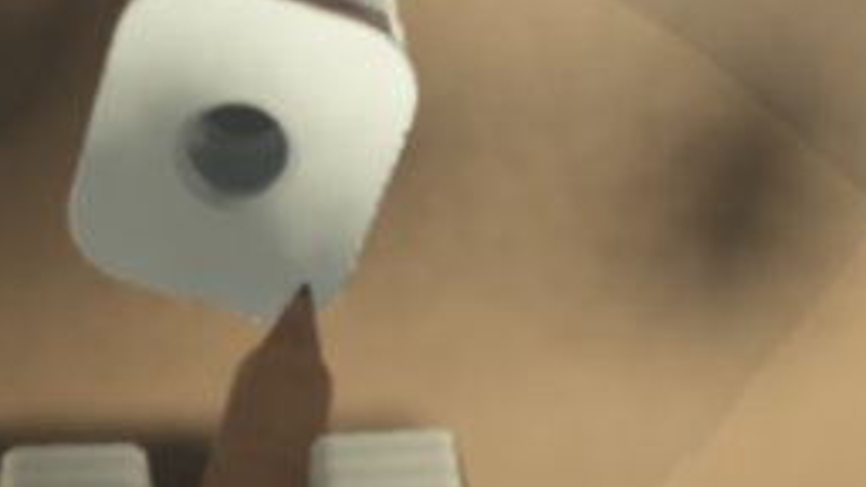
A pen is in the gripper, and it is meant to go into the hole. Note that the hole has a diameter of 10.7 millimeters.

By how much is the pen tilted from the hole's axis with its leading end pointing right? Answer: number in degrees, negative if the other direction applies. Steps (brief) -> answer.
Leading end at (305, 285)
30 mm back along its center line: (266, 462)
If it were straight, that would be at (305, 464)
The difference has a component of 39.0 px left
At about 12.81 px/mm, that's 39.0 / 12.81 = 3.0 mm
Its rear end leans asin(3.0 / 30) = 6° that way, so its leading end points right
Answer: +6
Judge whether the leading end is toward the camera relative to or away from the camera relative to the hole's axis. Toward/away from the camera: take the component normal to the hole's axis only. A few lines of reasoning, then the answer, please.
Leading end at (305, 285), hole at (236, 155)
Gap along the axis ≈ 8.9 mm
Pushed straight in, it lands at (305, 246)
Its miss has a component of 86.7 px away from the camera
Scale that way ≈ 8.83 px/mm
Offset = 86.7 / 8.83 = 9.8 mm
Answer: Away
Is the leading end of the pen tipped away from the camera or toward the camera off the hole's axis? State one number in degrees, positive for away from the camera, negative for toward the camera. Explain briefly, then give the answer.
If it were straight, the pen would be seen about 28° from end-on
It's seen about 28° from end-on
Its rear end leans 28 - 28 = 0°
Answer: 0
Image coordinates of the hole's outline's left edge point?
(184, 152)
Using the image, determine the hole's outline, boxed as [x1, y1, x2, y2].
[184, 106, 288, 203]
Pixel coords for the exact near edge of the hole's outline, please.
(238, 106)
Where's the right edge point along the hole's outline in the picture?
(288, 158)
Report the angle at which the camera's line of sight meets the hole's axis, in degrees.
22°
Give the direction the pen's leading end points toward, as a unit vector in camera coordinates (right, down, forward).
[0.14, -0.52, 0.85]
